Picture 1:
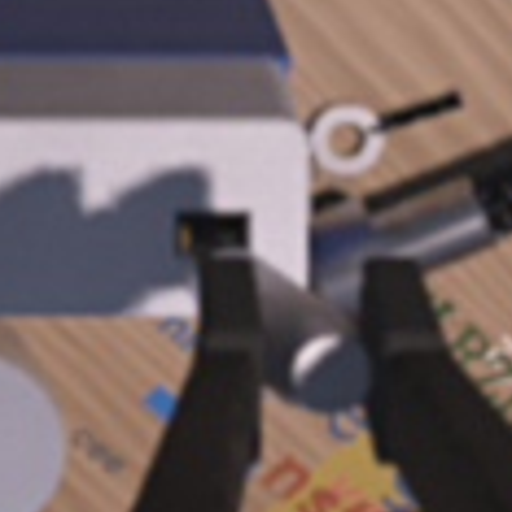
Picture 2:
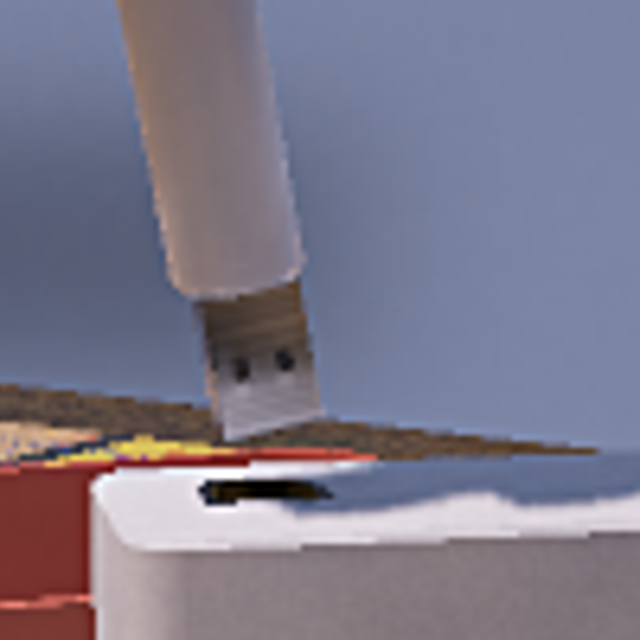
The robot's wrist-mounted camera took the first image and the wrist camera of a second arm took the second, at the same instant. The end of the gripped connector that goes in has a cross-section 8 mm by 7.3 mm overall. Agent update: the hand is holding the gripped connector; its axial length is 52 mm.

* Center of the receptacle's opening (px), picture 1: (212, 244)
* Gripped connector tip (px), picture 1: (209, 270)
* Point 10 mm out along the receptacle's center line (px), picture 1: (215, 270)
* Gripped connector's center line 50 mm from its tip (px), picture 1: (325, 369)
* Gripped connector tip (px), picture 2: (265, 417)
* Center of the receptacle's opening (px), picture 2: (261, 490)
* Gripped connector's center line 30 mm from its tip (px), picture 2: (195, 47)
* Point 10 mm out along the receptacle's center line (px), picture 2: (260, 365)
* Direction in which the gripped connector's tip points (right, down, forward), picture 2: [0.15, 0.88, 0.45]
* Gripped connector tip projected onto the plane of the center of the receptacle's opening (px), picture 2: (265, 485)
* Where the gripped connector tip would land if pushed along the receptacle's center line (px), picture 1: (207, 256)
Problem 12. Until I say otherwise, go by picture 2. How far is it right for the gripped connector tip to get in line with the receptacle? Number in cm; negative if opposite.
0.0
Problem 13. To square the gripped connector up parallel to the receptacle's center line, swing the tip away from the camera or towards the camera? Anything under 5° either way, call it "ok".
Towards
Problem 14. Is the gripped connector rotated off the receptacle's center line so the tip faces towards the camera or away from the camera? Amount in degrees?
Away, 11.4°
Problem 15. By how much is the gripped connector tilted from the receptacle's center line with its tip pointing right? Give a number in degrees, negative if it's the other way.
+9.5
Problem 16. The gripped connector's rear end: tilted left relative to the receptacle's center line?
Yes
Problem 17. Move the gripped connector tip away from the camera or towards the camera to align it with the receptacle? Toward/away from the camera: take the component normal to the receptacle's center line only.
Towards
